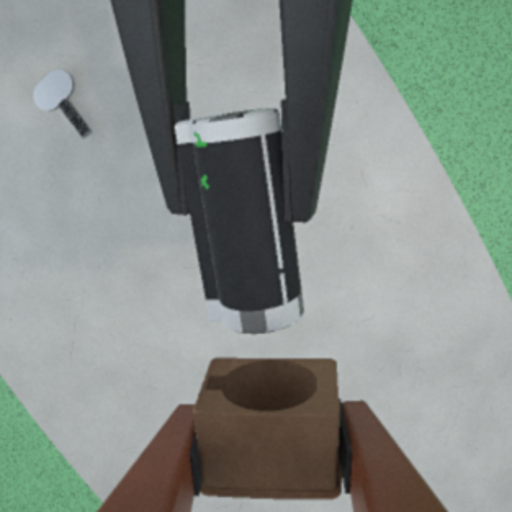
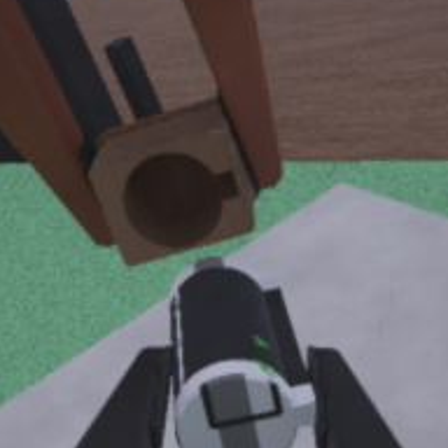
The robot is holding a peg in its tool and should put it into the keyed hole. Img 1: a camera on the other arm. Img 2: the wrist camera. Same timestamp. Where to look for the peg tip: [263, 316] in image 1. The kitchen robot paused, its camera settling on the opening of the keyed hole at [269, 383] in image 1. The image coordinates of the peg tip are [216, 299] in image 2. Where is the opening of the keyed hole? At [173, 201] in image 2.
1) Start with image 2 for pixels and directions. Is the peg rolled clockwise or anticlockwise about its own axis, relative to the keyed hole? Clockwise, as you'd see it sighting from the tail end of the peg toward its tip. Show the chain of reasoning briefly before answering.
Across its tip, its midline runs from [165, 310] to [268, 288]
Matched to the keyed hole, that would run from [167, 314] to [266, 283]
So it's rolled about 6° clockwise
=> clockwise
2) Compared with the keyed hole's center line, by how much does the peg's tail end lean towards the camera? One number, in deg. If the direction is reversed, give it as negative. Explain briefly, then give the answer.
If it were straight, the peg would be seen about 27° from end-on
It's seen about 25° from end-on
Its tail end leans 27 - 25 = 2° nearer to the camera, so its tip points further from the camera
=> 2
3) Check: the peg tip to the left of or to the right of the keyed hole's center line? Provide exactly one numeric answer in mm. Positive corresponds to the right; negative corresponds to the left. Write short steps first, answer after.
Tip at [216, 299], keyed hole at [173, 201]
Gap along the axis ≈ 6.8 mm
Pushed straight in, it lands at [217, 286]
Its miss has a component of 54.4 px to the right
Scale that way ≈ 4.17 px/mm
Offset = 54.4 / 4.17 = 13.0 mm
=> 13.0
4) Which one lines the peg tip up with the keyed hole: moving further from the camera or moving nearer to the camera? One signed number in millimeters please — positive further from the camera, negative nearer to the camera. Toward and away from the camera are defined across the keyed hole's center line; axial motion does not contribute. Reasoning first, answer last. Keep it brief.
Image 2: tip at [216, 299], keyed hole at [173, 201]
Image 1: tip at [263, 316], keyed hole at [269, 383]
Let g be the gap along the axis, d the offset away from image 2's camera, and s the offset to the right in image 2
s ≈ 13.0 mm
In image 2 it looks 20.4 mm out along the axis: 0.35 g + 0.93 d - 0.08 s = 20.4
In image 1 it looks 18.7 mm out along the axis: 0.85 g + 0.46 d + 0.27 s = 18.7
Solving: g = 6.8 mm, d = 20.5 mm
=> -20.5
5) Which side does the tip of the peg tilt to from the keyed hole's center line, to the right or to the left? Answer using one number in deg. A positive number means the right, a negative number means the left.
-5
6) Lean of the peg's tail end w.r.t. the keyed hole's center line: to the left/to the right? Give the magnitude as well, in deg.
right, 5 degrees
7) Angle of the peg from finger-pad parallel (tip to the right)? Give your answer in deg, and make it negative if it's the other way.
-5
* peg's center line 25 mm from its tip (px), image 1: [251, 230]
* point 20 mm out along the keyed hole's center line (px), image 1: [266, 309]
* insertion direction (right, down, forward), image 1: [0.04, 0.95, 0.31]
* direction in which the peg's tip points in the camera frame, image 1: [0.14, 0.95, 0.29]
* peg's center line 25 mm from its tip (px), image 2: [224, 348]
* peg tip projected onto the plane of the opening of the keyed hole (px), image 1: [264, 338]
